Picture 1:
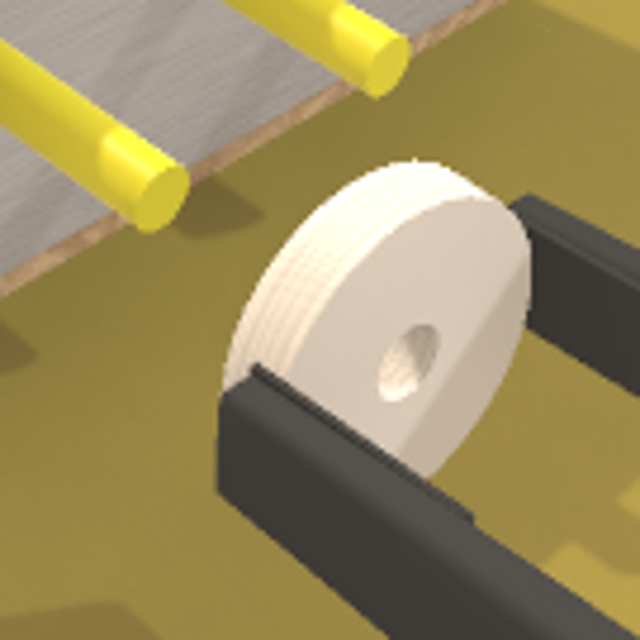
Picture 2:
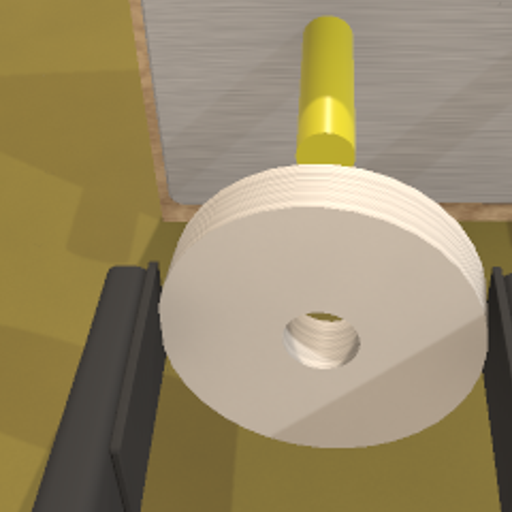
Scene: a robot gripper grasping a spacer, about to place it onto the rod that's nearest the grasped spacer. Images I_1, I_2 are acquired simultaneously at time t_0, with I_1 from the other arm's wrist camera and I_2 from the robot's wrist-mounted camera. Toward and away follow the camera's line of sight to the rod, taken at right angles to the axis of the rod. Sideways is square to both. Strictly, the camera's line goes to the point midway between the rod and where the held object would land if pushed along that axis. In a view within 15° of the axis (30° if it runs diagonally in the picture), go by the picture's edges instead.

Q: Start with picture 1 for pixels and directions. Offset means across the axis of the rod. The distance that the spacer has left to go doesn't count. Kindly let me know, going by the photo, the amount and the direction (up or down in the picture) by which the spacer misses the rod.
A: Up, 2 mm
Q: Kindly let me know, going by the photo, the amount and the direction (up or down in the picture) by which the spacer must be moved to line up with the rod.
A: Down, 2 mm
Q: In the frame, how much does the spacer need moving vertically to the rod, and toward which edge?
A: 2 mm, toward the bottom edge
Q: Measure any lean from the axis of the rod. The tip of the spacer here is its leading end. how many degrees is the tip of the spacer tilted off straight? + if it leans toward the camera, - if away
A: -6°
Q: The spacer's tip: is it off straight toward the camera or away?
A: Away, by 6°.
